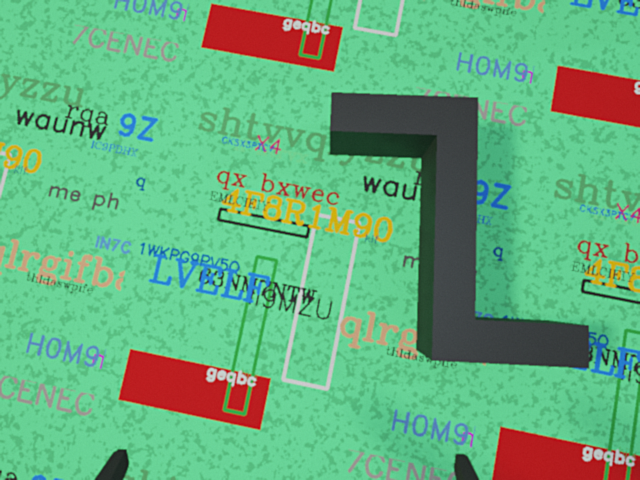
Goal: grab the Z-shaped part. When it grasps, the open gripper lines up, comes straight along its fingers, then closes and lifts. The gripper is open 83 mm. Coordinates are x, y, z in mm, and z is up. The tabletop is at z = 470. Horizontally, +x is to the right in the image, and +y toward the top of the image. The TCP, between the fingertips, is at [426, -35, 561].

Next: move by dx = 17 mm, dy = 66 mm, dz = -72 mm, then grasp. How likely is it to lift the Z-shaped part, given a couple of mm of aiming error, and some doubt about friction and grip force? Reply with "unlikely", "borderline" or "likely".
unlikely

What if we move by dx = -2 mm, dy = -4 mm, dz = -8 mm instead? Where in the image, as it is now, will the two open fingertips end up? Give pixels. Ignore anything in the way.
[130, 462] and [439, 466]

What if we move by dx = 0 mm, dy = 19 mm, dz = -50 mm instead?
[186, 354] and [418, 356]
